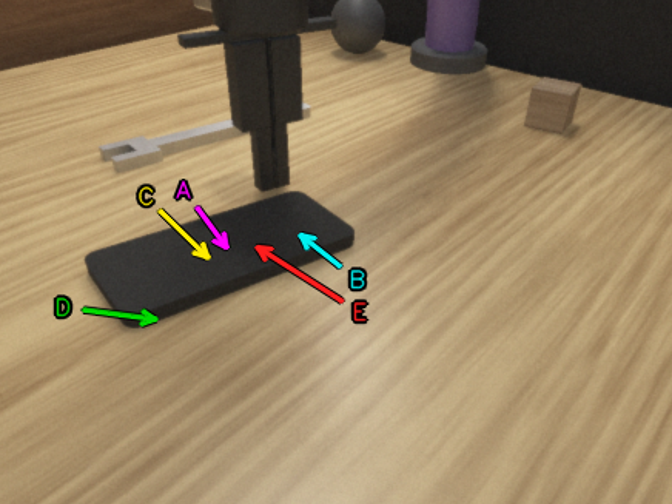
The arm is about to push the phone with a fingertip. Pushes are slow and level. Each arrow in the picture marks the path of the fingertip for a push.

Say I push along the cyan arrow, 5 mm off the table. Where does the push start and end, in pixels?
From (339, 266) to (301, 235)

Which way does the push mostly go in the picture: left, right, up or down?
left

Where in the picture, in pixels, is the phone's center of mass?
(226, 249)

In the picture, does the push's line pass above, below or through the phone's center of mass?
Above it

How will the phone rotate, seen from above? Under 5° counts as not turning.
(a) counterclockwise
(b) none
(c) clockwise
a
